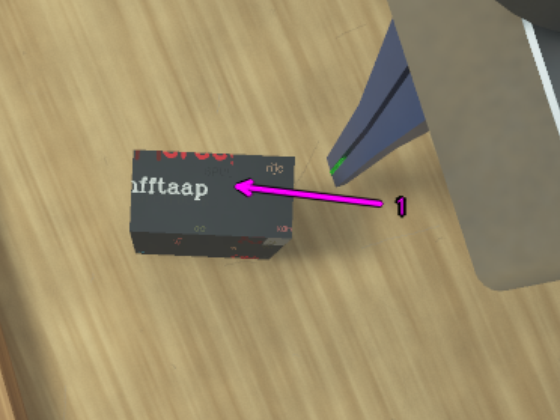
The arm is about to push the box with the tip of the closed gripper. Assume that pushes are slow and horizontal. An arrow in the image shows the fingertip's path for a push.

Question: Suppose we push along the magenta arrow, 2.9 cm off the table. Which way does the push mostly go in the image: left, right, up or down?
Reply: left

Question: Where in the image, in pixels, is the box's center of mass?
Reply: (207, 210)

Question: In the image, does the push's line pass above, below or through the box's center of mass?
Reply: Above it

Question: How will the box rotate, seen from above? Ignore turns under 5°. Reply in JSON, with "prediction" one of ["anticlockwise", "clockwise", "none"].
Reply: {"prediction": "anticlockwise"}
